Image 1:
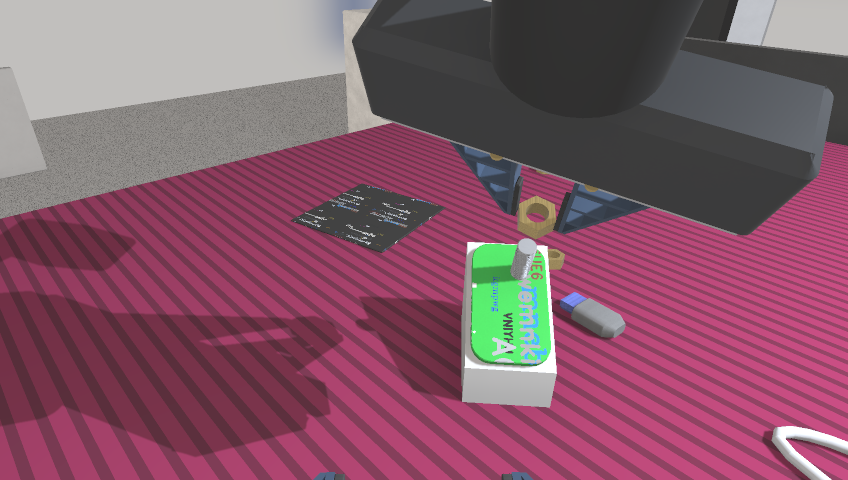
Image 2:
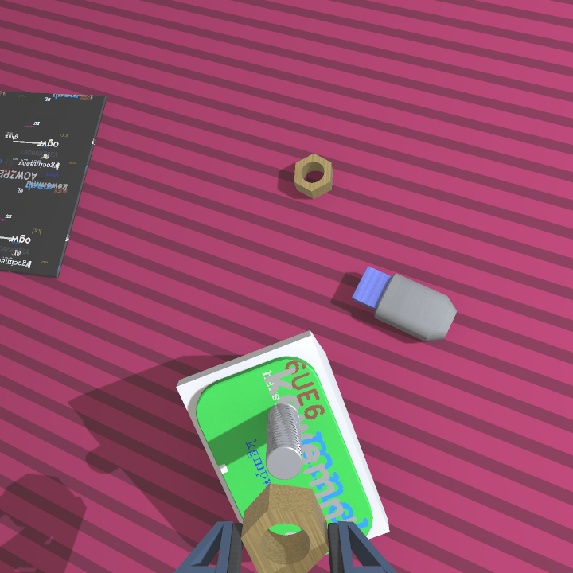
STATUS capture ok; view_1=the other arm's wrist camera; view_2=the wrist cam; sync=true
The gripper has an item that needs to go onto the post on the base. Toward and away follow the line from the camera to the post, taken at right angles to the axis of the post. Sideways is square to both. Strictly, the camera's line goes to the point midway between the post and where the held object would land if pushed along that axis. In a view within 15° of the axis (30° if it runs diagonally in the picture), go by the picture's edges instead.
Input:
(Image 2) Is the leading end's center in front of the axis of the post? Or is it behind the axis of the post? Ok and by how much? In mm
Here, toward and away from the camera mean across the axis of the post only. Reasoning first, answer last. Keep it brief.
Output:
Image 2: leading end at (285, 515), post at (284, 464)
Image 1: leading end at (534, 222), post at (527, 246)
Let g be the gap along the axis, d the offset away from image 2's camera, and s the offset to the right in image 2
s ≈ 0.0 mm
In image 2 it looks 10.8 mm out along the axis: 0.51 g + 0.86 d = 10.8
In image 1 it looks 11.6 mm out along the axis: 0.55 g - 0.84 d - 0.05 s = 11.6
Solving: g = 21.1 mm, d = 0.0 mm
Answer: 0.0 mm
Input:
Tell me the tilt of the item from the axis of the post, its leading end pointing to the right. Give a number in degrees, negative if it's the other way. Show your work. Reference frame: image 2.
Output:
Leading end at (285, 515)
10 mm back along its center line: (285, 549)
If it were straight, that would be at (286, 546)
The difference has a component of 1.0 px to the left
At about 4.93 px/mm, that's 1.0 / 4.93 = 0.2 mm
Its rear end leans asin(0.2 / 10) = 1° that way, so its leading end points to the right
Answer: 1
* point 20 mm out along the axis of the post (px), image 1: (534, 223)
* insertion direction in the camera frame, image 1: [0.01, 0.53, 0.85]
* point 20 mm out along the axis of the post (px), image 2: (285, 511)
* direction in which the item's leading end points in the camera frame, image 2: [0.01, -0.27, 0.96]
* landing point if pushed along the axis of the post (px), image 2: (284, 464)
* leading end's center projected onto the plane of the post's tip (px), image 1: (527, 246)
